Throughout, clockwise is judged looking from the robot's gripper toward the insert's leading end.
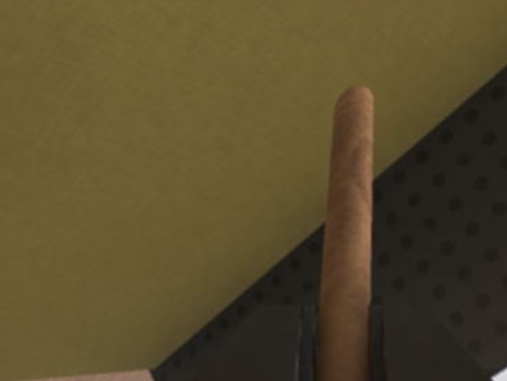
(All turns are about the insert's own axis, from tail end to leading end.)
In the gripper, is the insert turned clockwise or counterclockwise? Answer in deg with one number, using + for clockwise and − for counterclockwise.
17
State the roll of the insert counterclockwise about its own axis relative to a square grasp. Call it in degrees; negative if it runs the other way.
-17
